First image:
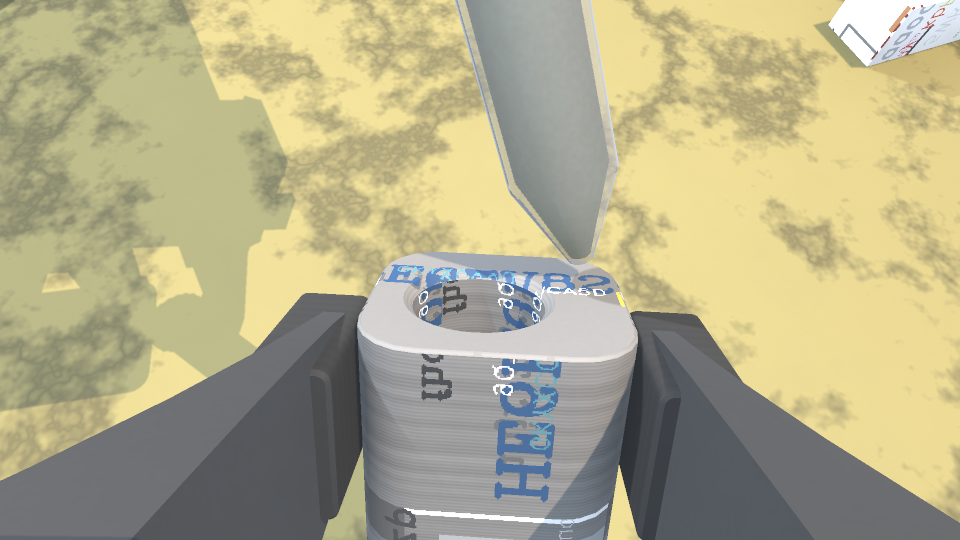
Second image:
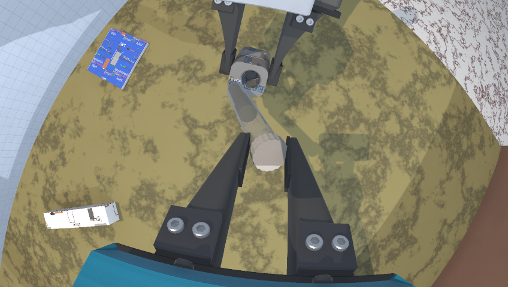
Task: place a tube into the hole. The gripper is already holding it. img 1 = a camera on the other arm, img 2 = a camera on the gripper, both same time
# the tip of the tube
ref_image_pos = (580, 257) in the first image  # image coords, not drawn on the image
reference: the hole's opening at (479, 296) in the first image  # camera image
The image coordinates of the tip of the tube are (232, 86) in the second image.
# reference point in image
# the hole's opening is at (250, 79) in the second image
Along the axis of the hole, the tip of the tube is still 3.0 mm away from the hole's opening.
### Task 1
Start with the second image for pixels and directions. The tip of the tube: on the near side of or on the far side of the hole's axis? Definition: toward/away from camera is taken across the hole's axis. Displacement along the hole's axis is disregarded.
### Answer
Far side
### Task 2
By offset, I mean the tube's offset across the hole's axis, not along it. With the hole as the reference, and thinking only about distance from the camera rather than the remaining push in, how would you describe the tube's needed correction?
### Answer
Closer to the camera
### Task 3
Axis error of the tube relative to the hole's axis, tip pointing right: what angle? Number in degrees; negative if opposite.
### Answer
-16
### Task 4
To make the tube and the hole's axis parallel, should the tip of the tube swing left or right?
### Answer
Right
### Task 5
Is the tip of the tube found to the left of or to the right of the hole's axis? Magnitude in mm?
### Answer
Left, 12.8 mm
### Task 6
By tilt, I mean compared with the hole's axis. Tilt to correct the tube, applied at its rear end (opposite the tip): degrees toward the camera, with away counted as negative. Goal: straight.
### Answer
-13°
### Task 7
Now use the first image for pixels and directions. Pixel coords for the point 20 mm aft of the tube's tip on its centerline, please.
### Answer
(551, 127)
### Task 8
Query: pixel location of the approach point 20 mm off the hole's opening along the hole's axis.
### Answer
(485, 145)
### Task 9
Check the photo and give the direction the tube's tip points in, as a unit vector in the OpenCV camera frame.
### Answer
[0.27, 0.81, 0.51]
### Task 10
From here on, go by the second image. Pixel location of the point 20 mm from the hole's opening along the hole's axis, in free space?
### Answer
(247, 89)
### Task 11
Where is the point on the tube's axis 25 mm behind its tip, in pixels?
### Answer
(237, 95)
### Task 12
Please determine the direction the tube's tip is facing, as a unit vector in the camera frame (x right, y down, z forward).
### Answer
[-0.24, -0.51, 0.83]
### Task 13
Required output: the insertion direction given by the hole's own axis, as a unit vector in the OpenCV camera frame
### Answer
[0.10, -0.62, 0.78]
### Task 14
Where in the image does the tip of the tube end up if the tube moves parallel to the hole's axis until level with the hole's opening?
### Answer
(233, 84)
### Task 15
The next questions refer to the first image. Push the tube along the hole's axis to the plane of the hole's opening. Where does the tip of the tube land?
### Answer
(578, 277)
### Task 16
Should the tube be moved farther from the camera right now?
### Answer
No
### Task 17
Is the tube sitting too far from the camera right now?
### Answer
Yes
